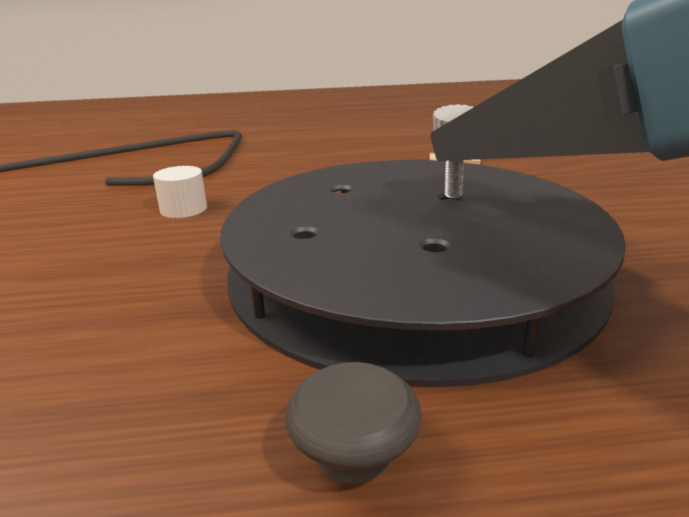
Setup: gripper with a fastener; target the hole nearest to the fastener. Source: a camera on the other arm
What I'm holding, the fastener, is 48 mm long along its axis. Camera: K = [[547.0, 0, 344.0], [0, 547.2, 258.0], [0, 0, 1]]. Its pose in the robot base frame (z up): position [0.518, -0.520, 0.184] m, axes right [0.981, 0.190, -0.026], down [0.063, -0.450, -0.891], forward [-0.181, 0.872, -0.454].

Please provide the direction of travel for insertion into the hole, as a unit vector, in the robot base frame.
[0.00, 0.00, -1.00]
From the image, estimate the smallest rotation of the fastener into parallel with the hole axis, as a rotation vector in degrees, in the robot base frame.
[-10, 2, 0]
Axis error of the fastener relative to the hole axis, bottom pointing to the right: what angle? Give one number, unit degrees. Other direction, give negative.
2
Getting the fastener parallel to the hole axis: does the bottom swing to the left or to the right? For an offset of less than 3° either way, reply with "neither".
neither
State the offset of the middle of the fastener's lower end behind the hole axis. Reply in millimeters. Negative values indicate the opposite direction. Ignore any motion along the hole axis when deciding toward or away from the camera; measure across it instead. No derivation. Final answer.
-1.4
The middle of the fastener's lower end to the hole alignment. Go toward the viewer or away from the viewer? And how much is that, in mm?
away, 1.4 mm
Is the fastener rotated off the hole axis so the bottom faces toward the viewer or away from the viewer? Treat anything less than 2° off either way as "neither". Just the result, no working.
away
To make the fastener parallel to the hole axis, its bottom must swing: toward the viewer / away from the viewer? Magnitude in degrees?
toward, 10°
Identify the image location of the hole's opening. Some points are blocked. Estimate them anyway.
(450, 197)
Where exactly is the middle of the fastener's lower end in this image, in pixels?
(453, 194)
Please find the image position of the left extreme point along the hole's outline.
(440, 196)
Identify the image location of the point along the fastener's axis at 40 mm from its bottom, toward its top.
(456, 128)
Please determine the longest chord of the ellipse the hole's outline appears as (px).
20 px
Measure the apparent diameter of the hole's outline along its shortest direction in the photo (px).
7 px
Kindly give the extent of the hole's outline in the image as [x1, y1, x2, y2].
[440, 193, 460, 200]
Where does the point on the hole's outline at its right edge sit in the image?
(460, 197)
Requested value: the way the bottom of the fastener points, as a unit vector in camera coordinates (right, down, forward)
[0.08, 0.80, 0.59]
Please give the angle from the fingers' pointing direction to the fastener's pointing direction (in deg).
62°
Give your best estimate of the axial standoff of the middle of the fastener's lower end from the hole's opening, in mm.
2.3 mm
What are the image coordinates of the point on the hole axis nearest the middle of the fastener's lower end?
(450, 193)
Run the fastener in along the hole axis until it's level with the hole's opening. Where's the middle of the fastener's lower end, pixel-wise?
(453, 198)
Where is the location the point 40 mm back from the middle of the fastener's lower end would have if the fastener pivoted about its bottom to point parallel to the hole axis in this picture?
(458, 124)
